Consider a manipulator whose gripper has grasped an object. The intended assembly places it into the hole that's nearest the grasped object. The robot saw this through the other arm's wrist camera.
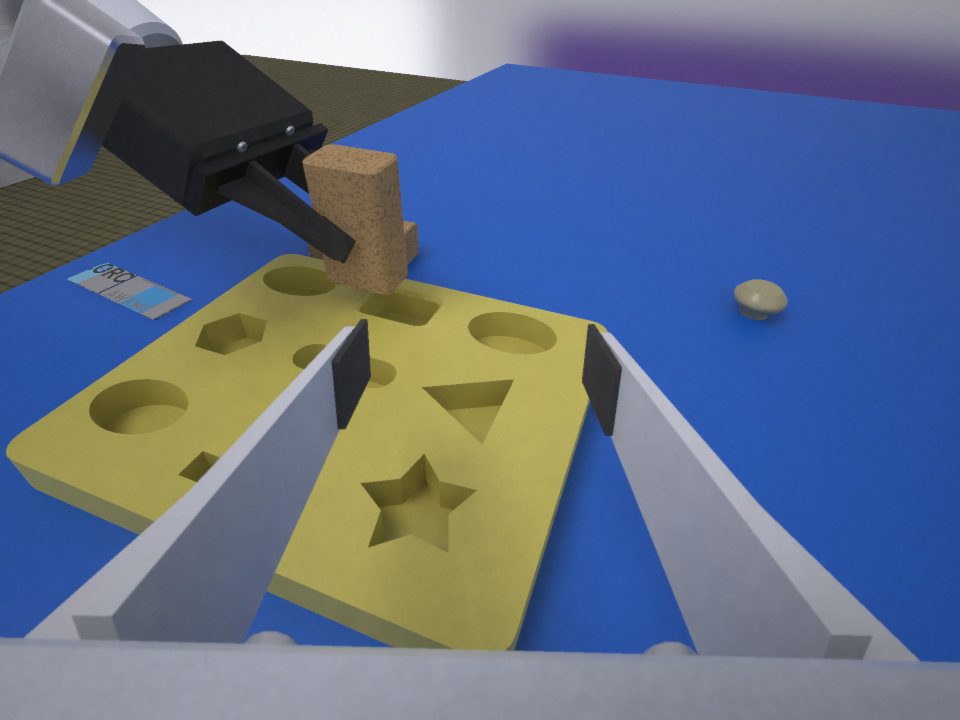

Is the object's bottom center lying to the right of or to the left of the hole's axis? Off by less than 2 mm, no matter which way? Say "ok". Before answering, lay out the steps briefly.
Bottom at (368, 277), hole at (399, 304)
Gap along the axis ≈ 12.6 mm
Pushed straight in, it lands at (370, 298)
Its miss has a component of 27.8 px left
Scale that way ≈ 1.92 px/mm
Offset = 27.8 / 1.92 = 14.5 mm
Final answer: left
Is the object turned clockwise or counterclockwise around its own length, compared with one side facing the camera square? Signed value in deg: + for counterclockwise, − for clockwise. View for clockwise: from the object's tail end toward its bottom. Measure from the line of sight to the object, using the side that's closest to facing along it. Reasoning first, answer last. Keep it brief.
Across its bottom, its midline runs from (338, 270) to (399, 284)
Square to the camera, that would run from (333, 281) to (402, 273)
So it's rolled about 33° clockwise
Final answer: -33
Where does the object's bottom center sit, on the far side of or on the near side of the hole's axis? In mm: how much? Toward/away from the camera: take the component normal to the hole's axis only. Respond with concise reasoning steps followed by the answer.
Bottom at (368, 277), hole at (399, 304)
Gap along the axis ≈ 12.6 mm
Pushed straight in, it lands at (370, 298)
Its miss has a component of 8.6 px to the far side
Scale that way ≈ 1.03 px/mm
Offset = 8.6 / 1.03 = 8.3 mm
Final answer: 8.3 mm to the far side
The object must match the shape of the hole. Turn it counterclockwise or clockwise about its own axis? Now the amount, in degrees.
1° clockwise
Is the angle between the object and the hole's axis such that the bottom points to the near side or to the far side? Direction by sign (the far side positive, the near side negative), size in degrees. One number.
3
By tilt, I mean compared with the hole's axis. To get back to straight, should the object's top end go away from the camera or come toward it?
Away
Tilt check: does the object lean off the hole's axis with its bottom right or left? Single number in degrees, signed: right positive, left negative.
1
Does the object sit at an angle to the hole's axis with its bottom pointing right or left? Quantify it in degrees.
1° right
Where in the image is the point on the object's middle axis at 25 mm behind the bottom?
(361, 233)
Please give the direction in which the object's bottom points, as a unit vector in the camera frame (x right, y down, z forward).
[-0.01, 0.74, 0.67]
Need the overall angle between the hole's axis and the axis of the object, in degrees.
3
